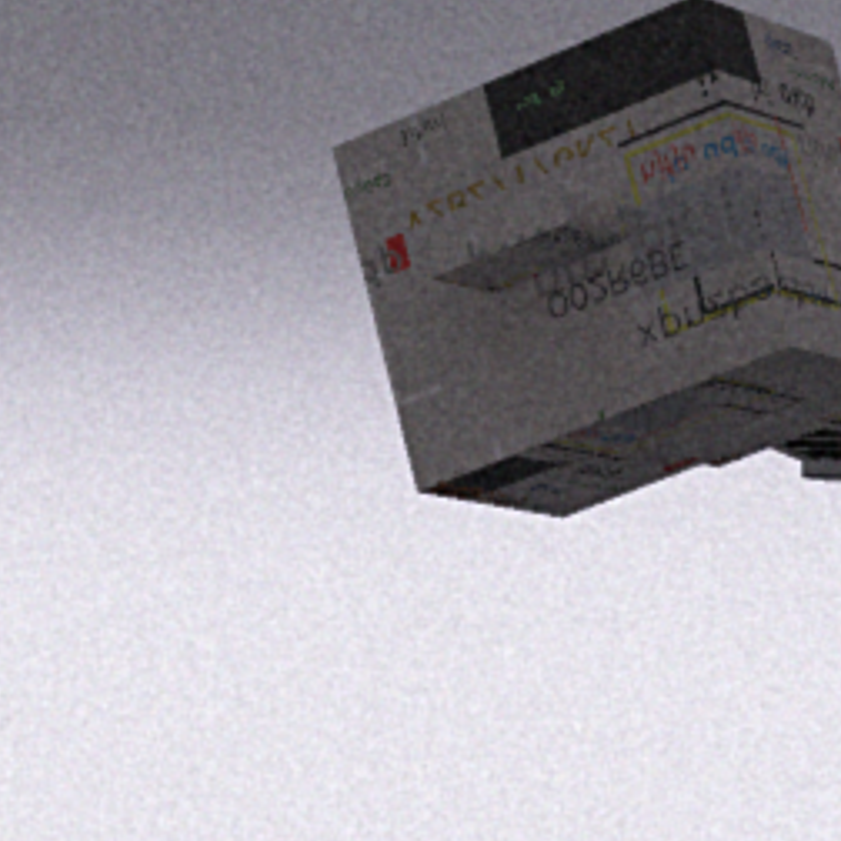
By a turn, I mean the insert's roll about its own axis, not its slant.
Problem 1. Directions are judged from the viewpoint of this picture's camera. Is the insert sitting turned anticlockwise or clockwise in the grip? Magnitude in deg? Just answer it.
anticlockwise, 20°
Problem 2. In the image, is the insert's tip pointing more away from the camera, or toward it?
toward
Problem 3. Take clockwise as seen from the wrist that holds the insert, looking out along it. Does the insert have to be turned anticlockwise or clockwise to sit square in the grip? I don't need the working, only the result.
anticlockwise
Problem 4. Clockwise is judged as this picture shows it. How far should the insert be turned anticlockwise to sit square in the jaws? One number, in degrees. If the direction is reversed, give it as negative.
-20
